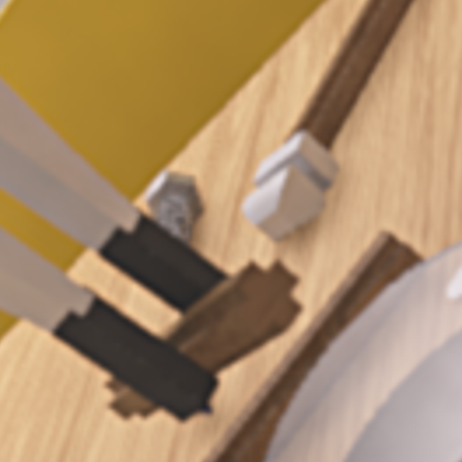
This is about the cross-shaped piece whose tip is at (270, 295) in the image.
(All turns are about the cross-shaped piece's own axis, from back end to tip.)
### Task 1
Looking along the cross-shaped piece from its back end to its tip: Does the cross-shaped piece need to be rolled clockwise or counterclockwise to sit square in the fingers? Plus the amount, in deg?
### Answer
clockwise, 7°
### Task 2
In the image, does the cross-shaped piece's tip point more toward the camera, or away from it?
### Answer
toward
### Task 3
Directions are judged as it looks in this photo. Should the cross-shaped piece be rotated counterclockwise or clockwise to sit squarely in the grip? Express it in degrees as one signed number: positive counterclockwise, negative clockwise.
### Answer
7
